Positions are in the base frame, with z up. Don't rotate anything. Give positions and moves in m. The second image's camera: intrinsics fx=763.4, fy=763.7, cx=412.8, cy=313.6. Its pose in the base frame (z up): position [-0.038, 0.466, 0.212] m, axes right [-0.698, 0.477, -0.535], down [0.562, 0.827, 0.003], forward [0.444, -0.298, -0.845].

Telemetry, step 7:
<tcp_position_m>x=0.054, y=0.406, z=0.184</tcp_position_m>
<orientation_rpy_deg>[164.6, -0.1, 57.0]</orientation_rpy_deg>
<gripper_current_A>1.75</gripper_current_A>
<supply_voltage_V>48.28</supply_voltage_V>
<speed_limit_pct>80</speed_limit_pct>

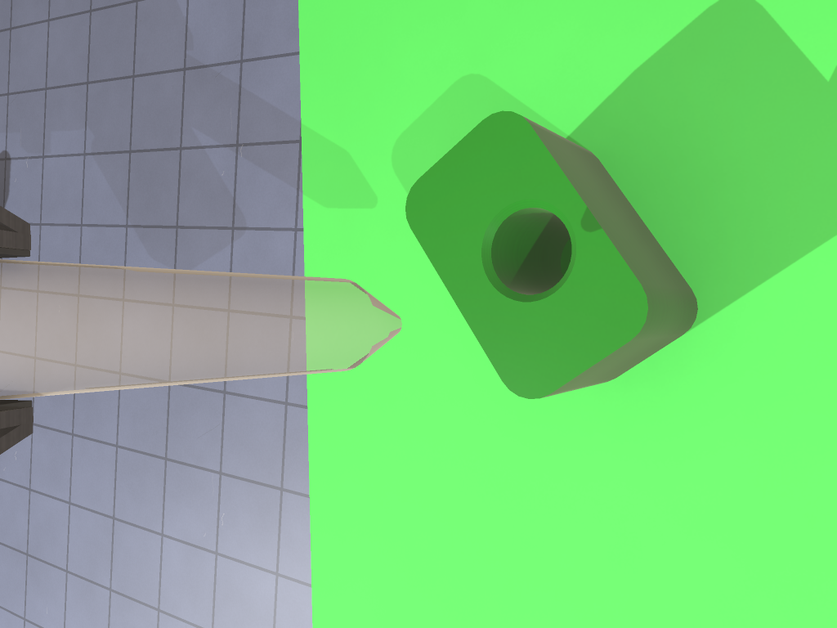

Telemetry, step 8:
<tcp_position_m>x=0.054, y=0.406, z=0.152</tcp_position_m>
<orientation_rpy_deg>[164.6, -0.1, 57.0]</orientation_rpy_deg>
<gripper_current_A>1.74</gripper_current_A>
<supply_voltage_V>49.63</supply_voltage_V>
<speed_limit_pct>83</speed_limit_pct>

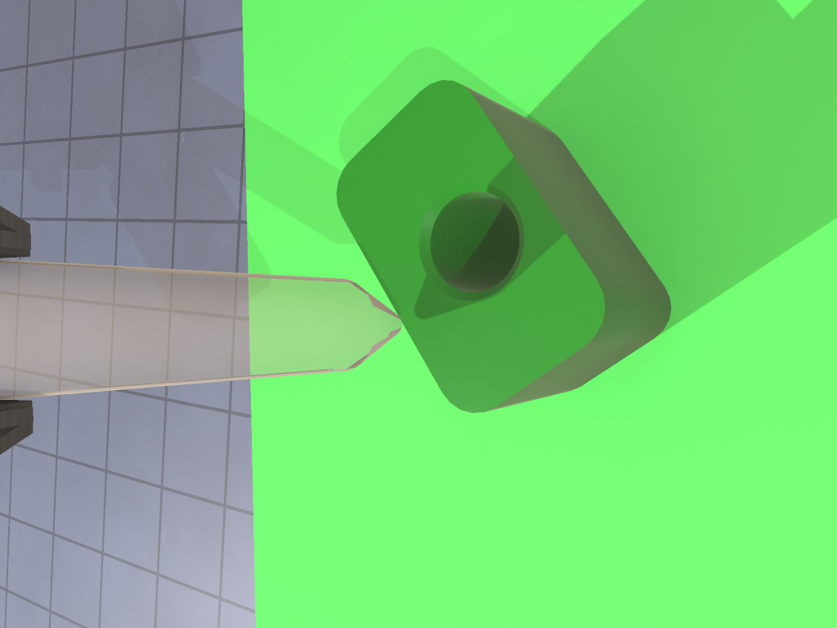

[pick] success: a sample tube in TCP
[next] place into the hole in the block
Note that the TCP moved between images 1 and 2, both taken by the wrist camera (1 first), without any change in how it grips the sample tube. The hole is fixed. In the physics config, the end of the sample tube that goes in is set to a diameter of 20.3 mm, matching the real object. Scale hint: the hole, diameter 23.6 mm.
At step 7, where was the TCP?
x=0.054, y=0.406, z=0.184
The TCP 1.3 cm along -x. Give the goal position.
x=0.041, y=0.406, z=0.152
